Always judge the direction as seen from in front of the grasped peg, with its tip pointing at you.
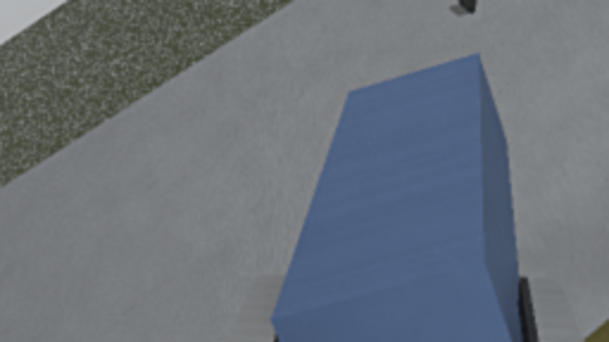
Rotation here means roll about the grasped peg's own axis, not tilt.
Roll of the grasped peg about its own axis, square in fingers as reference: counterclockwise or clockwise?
Clockwise
